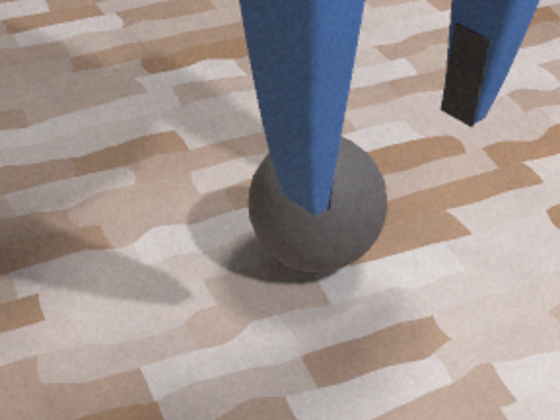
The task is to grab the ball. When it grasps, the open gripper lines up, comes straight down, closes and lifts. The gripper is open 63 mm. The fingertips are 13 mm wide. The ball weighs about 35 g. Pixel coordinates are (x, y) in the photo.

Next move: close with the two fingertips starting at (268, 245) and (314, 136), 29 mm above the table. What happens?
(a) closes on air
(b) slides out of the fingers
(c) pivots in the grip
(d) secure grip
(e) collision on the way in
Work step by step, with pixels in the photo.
Way in: clear.
The fingers overlap it by 19 mm from their tips.
Width at the pads: 45 mm
Once gripped, the pads press on it about 15° from head-on.
Weight: about 35 g
Center of mass: (317, 202), 9 mm horizontally from the middle of where it's gripped
The pads can hold that.
Answer: d
